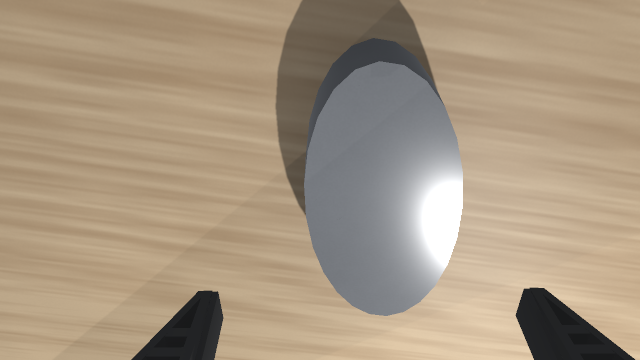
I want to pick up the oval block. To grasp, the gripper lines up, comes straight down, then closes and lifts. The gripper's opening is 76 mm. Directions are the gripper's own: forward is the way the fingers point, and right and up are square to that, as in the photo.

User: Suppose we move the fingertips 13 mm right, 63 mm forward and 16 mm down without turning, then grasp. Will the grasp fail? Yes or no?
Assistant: No
